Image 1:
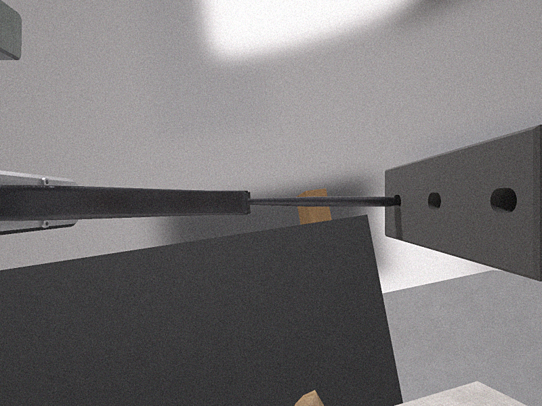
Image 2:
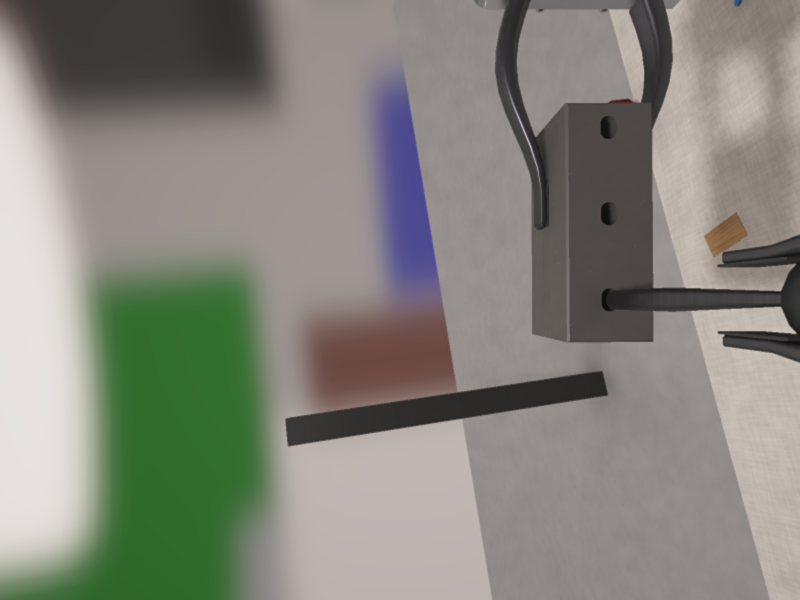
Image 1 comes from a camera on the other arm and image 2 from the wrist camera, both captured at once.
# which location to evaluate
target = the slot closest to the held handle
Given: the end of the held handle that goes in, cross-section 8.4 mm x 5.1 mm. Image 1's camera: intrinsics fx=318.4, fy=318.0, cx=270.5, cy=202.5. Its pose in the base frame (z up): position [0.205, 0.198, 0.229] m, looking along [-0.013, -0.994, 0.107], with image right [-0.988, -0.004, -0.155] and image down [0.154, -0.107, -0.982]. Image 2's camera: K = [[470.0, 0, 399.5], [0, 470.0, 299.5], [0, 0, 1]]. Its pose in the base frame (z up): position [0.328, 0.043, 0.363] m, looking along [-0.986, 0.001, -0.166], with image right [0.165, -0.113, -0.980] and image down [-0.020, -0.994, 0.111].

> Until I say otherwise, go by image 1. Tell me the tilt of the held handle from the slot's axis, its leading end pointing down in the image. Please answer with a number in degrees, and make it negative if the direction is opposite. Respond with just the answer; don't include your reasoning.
0

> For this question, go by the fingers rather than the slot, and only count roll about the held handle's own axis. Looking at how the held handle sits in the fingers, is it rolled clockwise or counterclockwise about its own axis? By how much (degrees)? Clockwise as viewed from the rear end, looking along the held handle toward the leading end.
0°

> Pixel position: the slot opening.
(397, 201)

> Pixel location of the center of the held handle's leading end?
(396, 201)

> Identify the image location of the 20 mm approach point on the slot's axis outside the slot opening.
(358, 201)

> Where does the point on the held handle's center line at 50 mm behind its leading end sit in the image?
(300, 201)

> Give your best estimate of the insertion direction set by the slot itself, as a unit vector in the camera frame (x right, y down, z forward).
[1.00, 0.00, 0.00]

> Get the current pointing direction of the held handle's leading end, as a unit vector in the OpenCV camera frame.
[1.00, 0.00, 0.00]

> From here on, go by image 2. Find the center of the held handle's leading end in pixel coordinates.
(609, 299)

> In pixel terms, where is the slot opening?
(609, 299)

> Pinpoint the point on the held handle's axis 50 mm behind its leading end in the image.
(677, 299)

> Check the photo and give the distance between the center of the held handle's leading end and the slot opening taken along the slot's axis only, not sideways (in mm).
0 mm

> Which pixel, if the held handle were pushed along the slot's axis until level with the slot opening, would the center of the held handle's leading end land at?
(609, 299)

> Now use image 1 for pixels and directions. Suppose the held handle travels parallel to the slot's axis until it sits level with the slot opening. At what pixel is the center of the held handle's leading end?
(397, 201)
